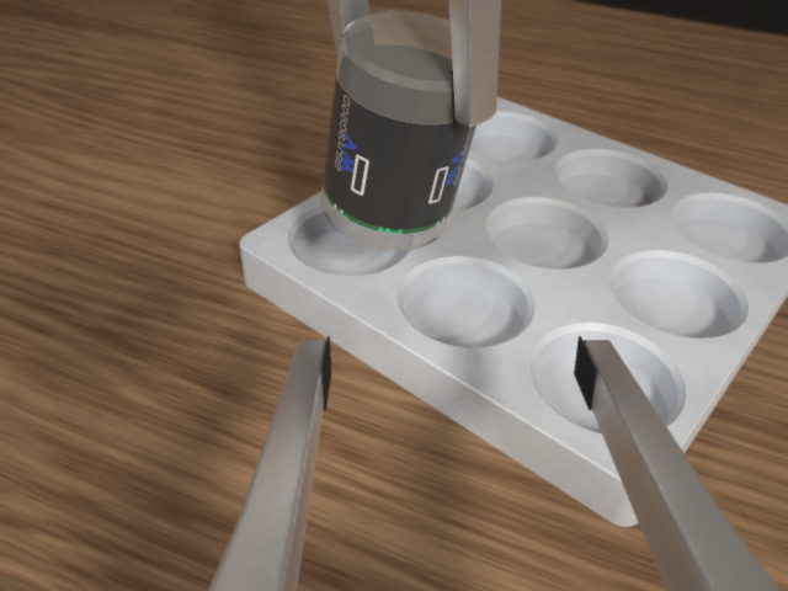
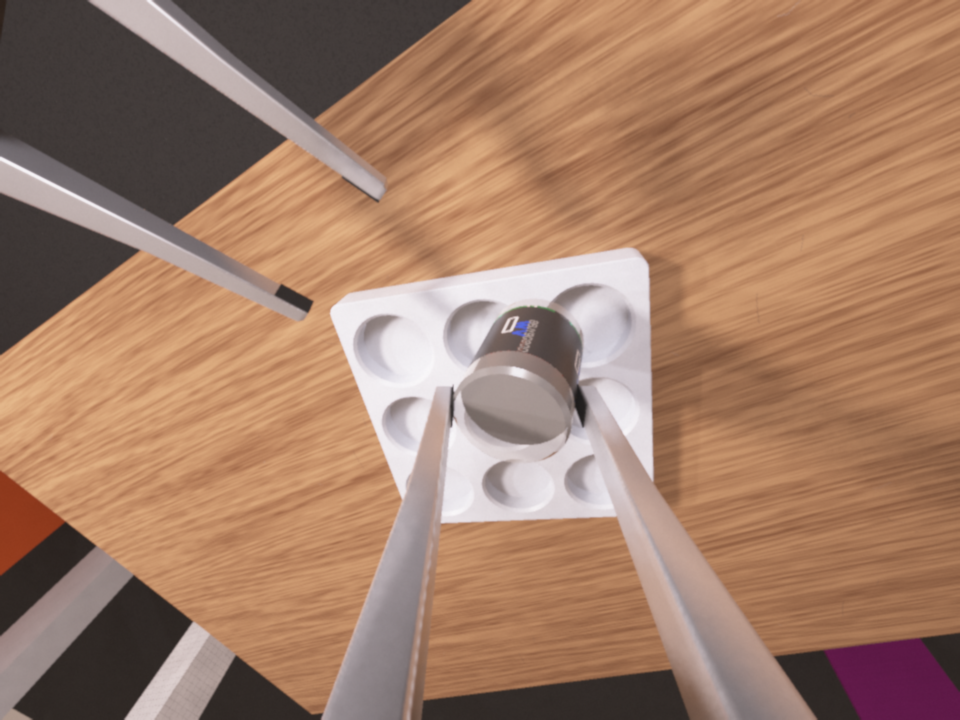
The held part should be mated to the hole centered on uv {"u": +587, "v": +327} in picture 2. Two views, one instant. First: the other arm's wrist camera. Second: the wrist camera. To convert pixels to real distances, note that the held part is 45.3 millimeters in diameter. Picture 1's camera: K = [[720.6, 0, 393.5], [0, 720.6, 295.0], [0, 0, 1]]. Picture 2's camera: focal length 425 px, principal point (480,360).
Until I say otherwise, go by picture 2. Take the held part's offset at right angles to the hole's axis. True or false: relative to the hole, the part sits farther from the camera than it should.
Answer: False
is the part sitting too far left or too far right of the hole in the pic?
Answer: too far left
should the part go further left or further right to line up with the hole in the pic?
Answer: further right
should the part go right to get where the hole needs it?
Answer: yes
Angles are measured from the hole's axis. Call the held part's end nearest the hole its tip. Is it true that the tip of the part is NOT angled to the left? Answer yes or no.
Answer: yes
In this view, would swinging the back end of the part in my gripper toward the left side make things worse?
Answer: Yes
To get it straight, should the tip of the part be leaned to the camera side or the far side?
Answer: Lean it 2° to the far side.
